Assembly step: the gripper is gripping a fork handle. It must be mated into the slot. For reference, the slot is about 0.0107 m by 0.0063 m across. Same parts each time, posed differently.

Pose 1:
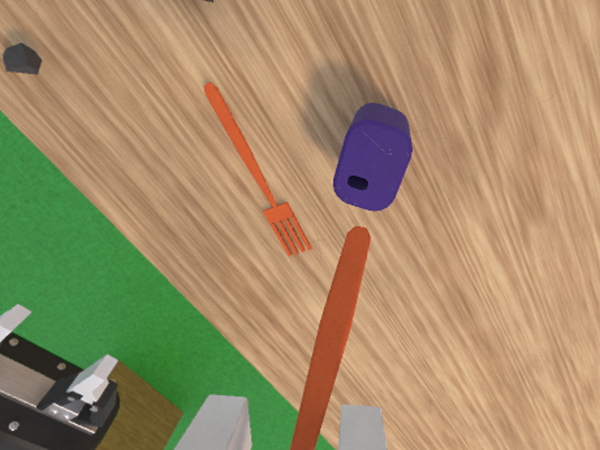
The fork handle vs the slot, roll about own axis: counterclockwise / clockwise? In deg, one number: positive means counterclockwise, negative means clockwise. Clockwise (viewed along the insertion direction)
10
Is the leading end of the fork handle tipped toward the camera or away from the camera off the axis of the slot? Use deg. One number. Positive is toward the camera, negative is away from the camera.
12
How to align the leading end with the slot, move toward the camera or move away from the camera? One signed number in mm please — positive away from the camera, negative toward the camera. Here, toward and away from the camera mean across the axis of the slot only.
7.4
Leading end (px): (360, 229)
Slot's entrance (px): (357, 182)
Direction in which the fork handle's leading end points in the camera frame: [0.19, -0.69, 0.70]
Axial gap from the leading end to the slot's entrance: 59.7 mm

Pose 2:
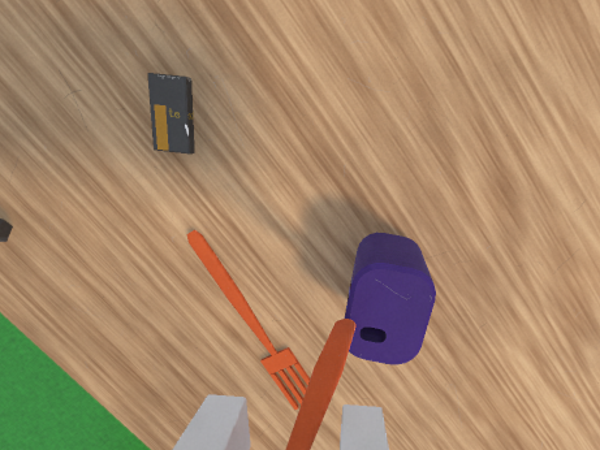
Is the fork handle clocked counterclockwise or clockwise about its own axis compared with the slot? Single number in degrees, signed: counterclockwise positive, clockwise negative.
14
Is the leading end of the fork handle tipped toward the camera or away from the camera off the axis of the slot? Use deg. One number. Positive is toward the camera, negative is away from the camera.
-10
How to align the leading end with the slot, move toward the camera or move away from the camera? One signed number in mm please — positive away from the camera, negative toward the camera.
5.0
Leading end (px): (346, 321)
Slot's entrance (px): (373, 334)
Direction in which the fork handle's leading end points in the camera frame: [0.13, -0.16, 0.98]
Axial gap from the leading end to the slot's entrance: 0.4 mm

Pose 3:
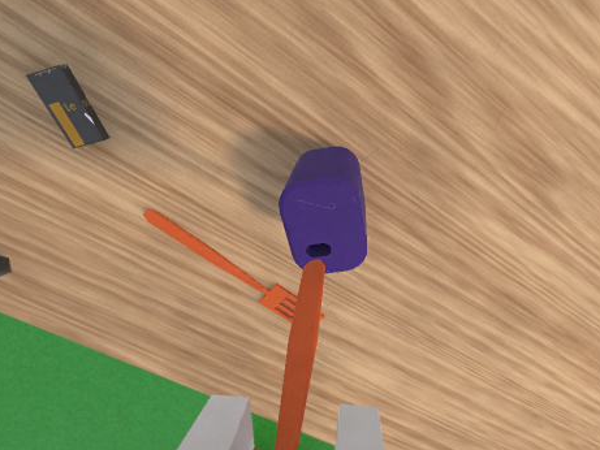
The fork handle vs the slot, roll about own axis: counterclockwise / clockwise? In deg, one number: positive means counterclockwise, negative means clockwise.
6
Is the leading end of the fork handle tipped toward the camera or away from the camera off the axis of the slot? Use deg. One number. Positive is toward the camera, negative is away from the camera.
-2
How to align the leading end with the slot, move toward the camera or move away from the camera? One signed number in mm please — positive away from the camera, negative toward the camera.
5.1
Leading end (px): (315, 262)
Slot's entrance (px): (318, 250)
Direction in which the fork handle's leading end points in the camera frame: [0.00, -0.51, 0.86]
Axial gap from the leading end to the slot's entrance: 17.2 mm

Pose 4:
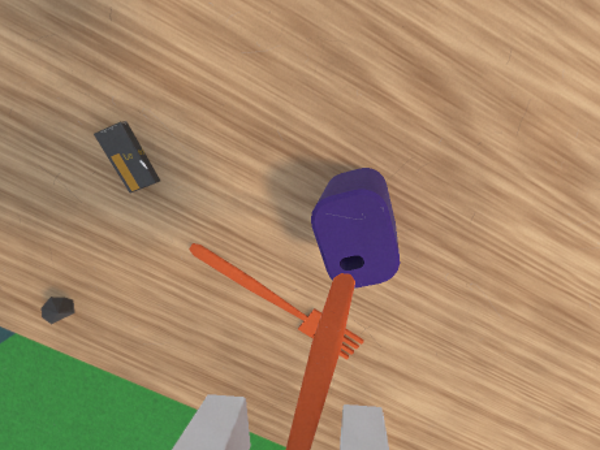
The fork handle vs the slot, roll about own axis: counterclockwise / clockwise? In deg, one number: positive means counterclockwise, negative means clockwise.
-19
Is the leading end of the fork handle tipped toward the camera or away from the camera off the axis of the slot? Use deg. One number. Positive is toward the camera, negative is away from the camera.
1
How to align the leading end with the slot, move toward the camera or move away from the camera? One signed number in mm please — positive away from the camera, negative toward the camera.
3.4
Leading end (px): (345, 276)
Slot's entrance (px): (351, 263)
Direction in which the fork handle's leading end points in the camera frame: [0.13, -0.43, 0.89]
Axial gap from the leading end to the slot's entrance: 18.7 mm

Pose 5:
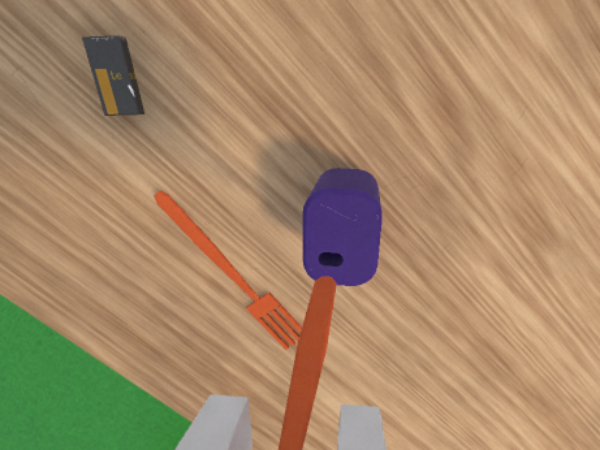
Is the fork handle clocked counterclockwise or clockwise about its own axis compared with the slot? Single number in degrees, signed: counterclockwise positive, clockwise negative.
0
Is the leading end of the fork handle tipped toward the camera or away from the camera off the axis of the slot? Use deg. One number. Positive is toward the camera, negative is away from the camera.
0
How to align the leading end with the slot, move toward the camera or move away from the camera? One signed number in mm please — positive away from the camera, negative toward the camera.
0.0
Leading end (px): (326, 279)
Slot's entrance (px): (330, 259)
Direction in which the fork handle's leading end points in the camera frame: [0.05, -0.42, 0.91]
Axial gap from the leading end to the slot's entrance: 17.7 mm
